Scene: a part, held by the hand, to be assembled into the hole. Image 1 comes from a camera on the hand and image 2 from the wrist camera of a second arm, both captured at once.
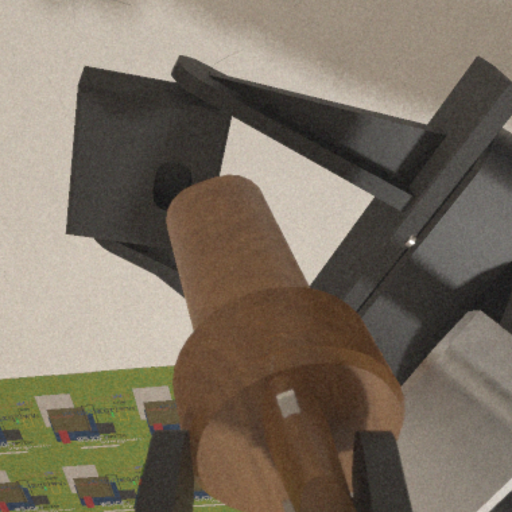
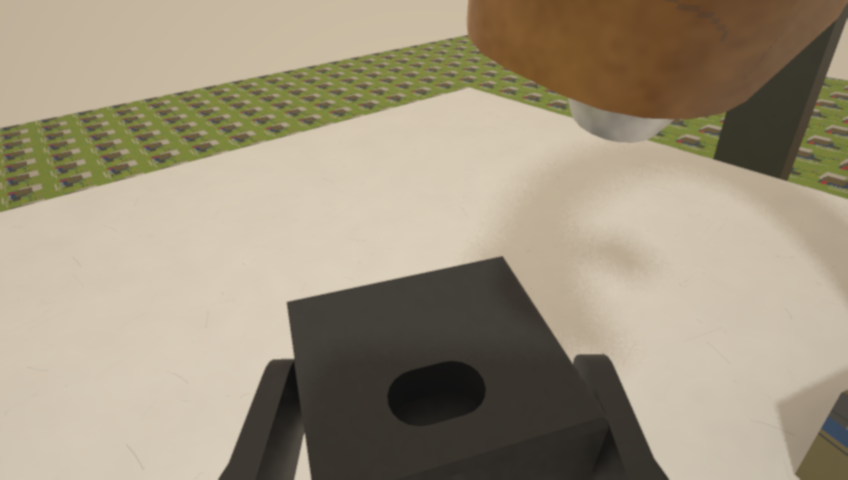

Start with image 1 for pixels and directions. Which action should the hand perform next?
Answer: Swing the part's back end 7° left, pivoting on its tip. Roll it 28° clockwise, as seen from its back end. Move the part 0.0096 m left and 0.0111 m away from the camera. Then guide it straight in.
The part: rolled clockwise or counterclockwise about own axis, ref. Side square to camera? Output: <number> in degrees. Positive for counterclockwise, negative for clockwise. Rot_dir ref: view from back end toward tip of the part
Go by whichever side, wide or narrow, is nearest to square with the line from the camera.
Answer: -1
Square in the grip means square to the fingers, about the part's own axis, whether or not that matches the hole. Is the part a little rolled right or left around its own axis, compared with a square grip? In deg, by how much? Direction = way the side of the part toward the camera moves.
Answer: left, 14°
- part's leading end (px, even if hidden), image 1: [220, 228]
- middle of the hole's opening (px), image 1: [172, 186]
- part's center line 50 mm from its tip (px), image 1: [293, 422]
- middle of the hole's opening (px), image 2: [436, 391]
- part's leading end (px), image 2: [627, 108]
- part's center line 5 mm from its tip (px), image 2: [649, 47]
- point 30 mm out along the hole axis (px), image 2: [440, 212]
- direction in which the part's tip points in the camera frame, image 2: [-0.03, 0.68, 0.73]
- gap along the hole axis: 0.0421 m
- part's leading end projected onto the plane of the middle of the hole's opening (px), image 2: [547, 409]
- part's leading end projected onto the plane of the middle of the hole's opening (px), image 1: [209, 141]
